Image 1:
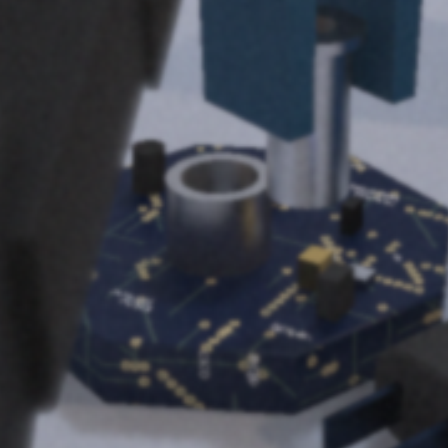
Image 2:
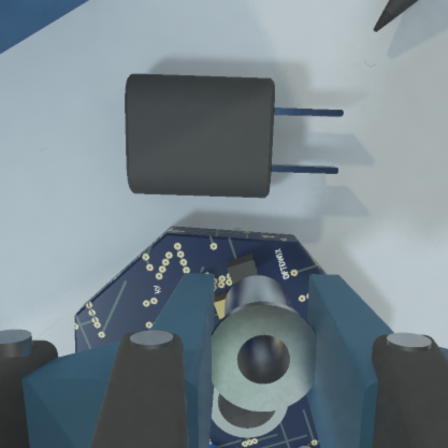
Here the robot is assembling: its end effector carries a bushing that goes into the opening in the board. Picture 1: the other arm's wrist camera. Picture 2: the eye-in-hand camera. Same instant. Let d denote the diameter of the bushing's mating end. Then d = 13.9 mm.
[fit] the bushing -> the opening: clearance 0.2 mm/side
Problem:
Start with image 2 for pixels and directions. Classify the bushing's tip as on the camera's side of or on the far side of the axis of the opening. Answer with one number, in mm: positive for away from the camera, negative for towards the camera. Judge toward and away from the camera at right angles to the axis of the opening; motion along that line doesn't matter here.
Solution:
-25.6

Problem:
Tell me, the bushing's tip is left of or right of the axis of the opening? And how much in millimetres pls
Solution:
Right, 3.7 mm

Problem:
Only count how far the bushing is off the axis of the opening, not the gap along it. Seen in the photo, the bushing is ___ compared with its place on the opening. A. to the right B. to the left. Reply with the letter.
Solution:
A

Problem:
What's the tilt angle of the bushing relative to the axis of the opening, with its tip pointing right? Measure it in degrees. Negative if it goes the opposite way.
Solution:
0
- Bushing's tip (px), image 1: (307, 189)
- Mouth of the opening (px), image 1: (219, 176)
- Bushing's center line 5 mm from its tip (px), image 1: (308, 162)
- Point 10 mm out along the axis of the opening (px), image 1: (219, 125)
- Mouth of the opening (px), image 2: (247, 401)
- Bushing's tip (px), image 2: (257, 307)
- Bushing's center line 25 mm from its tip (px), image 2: (262, 349)
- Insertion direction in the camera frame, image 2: [0.00, -0.31, 0.95]
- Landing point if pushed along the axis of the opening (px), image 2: (256, 297)
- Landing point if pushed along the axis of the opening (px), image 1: (307, 229)

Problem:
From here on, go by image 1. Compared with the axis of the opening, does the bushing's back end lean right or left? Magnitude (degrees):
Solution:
0°
